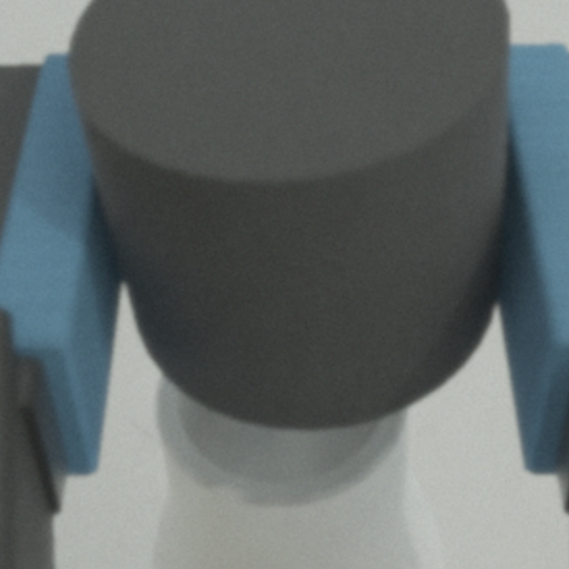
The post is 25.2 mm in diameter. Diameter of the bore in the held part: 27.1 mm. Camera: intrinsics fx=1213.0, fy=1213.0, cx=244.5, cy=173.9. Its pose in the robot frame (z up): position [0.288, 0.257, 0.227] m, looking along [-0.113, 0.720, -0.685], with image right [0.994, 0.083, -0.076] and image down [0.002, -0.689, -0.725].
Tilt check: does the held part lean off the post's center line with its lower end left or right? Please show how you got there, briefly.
Lower end at (313, 279)
20 mm back along its center line: (294, 106)
If it were straight, that would be at (303, 105)
The difference has a component of 9.2 px left
At about 13.08 px/mm, that's 9.2 / 13.08 = 0.7 mm
Its back end leans asin(0.7 / 20) = 2° that way, so its lower end points right
=> Right
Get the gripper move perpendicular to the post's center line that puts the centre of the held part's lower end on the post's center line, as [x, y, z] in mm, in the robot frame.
[-3.9, 0.9, 0.0]
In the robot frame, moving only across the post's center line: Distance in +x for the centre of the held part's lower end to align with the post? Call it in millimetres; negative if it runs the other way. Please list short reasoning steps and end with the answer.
Move right ≈ -3.8 mm, along [0.99, 0.11, 0.00]
Move away from the camera ≈ 1.3 mm, along [-0.11, 0.99, 0.00]
x: -3.8 × 0.99 + 1.3 × -0.11 = -3.9 mm
=> -3.9
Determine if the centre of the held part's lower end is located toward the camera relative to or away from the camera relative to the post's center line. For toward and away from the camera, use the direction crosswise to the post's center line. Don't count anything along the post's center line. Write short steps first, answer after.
Lower end at (313, 279), post at (280, 391)
Gap along the axis ≈ 17.7 mm
Pushed straight on, it lands at (319, 399)
Its miss has a component of 10.9 px toward the camera
Scale that way ≈ 8.35 px/mm
Offset = 10.9 / 8.35 = 1.3 mm
=> Toward
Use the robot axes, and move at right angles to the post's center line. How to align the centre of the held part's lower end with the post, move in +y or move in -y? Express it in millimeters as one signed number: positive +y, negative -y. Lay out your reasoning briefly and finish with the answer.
Move right ≈ -3.8 mm, along [0.99, 0.11, 0.00]
Move away from the camera ≈ 1.3 mm, along [-0.11, 0.99, 0.00]
y: -3.8 × 0.11 + 1.3 × 0.99 = 0.9 mm
=> 0.9
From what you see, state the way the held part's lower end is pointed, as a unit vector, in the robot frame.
[0.04, 0.00, -1.00]
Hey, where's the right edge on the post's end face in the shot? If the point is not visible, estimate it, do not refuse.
(402, 383)
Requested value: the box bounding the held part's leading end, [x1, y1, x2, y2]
[133, 155, 498, 431]
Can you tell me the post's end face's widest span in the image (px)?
244 px
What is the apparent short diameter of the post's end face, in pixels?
199 px
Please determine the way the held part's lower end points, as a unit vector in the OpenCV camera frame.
[0.11, 0.72, 0.68]
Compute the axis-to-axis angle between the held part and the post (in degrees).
2°
